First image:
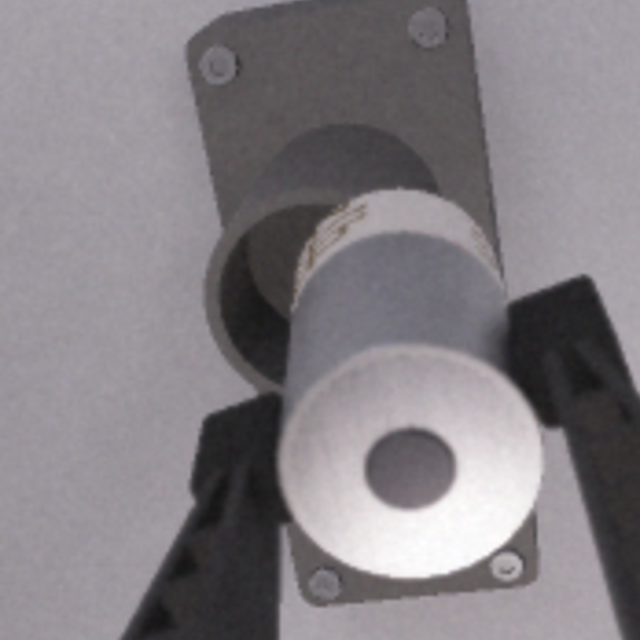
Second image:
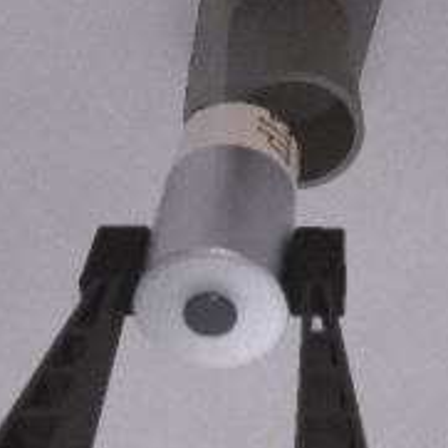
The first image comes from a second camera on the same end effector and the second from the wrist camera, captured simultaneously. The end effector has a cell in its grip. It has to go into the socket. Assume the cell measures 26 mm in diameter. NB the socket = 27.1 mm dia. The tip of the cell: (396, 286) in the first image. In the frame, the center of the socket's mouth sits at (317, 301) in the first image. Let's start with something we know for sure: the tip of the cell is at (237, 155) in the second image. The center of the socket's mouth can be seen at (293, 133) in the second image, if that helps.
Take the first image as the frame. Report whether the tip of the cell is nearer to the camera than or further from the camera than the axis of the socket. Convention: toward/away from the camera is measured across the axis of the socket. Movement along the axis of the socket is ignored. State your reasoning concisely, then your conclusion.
The first image: tip at (396, 286), socket at (317, 301)
The second image: tip at (237, 155), socket at (293, 133)
Let g be the gap along the axis, d the offset away from the first image's camera, and s the offset to the right in the first image
s ≈ 9.5 mm
In the first image it looks -5.3 mm out along the axis: 0.33 g + 0.94 d - 0.07 s = -5.3
In the second image it looks 4.1 mm out along the axis: 0.57 g - 0.64 d - 0.51 s = 4.1
Solving: g = 7.3 mm, d = -7.5 mm
Answer: nearer

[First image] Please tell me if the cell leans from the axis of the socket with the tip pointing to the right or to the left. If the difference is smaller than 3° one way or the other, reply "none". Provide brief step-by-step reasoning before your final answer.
Tip at (396, 286)
50 mm back along its center line: (410, 467)
If it were straight, that would be at (364, 441)
The difference has a component of 52.5 px to the right
At about 10.29 px/mm, that's 52.5 / 10.29 = 5.1 mm
Its tail end leans asin(5.1 / 50) = 6° that way, so its tip points to the left
Answer: left

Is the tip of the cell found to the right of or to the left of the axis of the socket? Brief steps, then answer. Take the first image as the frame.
Tip at (396, 286), socket at (317, 301)
Gap along the axis ≈ 7.4 mm
Pushed straight in, it lands at (400, 269)
Its miss has a component of 70.6 px to the right
Scale that way ≈ 7.44 px/mm
Offset = 70.6 / 7.44 = 9.5 mm
Answer: right

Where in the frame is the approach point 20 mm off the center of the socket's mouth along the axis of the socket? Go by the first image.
(298, 351)

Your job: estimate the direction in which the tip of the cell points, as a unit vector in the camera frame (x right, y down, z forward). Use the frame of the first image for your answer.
[0.04, -0.47, 0.88]

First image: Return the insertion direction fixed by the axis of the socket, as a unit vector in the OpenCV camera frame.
[0.13, -0.42, 0.90]

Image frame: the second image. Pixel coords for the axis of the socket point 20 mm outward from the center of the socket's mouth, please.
(296, 190)

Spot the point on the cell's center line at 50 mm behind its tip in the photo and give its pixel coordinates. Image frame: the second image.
(210, 312)

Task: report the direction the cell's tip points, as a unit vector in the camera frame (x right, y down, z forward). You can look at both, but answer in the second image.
[-0.02, -0.51, 0.86]

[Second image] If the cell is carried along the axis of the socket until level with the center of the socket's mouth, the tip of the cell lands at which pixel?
(238, 135)

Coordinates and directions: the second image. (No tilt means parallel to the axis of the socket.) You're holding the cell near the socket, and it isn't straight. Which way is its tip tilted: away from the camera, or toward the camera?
away

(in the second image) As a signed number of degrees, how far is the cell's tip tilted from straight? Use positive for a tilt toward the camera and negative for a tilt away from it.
-5°

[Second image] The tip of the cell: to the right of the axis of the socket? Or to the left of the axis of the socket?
left

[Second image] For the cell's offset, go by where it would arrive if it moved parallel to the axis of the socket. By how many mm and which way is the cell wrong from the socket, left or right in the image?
12.1 mm left
